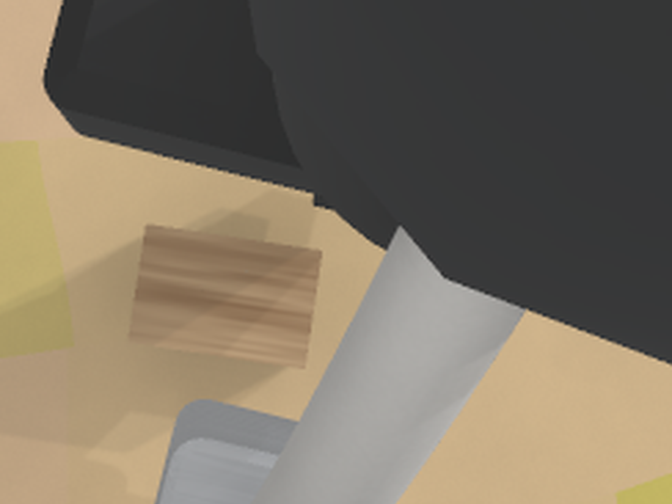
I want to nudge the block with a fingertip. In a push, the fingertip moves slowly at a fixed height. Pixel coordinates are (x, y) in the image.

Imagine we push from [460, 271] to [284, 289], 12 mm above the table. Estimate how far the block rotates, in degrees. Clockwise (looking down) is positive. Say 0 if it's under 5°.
0
